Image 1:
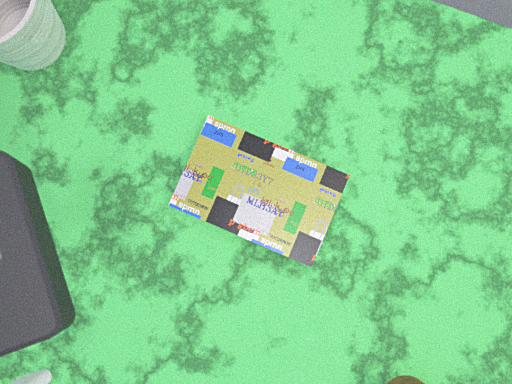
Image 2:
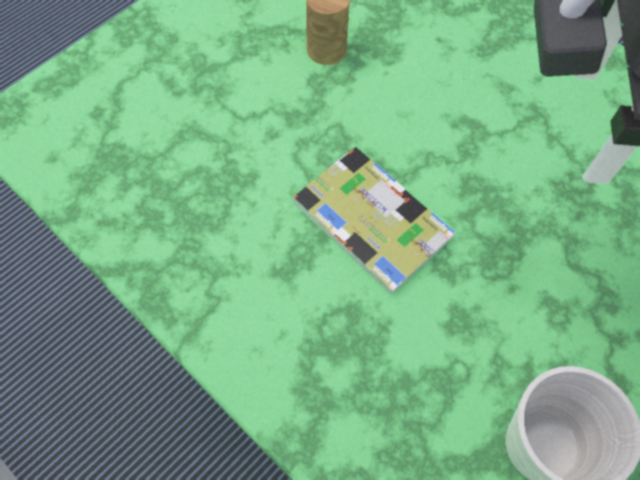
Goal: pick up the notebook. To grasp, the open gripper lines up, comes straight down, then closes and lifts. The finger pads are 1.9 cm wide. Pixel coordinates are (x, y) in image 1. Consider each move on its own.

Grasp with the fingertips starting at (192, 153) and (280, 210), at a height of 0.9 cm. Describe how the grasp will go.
A finger hits the notebook on the way in.

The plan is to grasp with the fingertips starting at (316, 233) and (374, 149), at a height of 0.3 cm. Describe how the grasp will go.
A finger hits the notebook on the way in.
